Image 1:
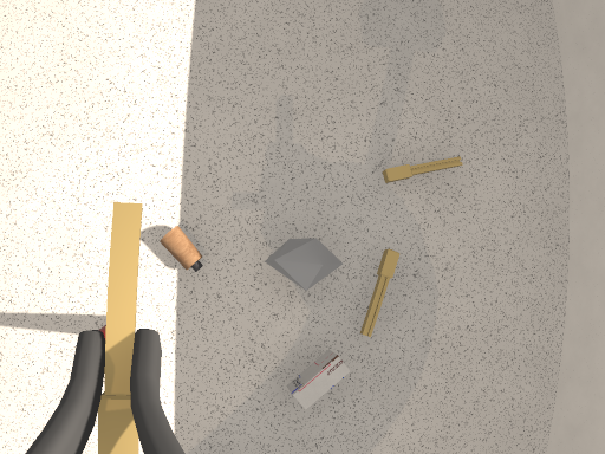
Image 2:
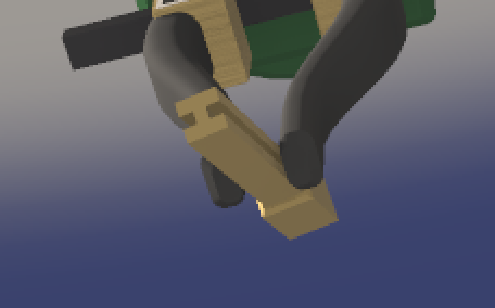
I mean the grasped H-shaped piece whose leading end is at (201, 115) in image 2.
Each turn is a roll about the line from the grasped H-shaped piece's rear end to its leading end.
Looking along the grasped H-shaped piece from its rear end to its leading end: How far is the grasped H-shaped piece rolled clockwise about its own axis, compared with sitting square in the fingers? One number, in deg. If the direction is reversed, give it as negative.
+8

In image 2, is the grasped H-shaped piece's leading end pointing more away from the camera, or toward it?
Toward
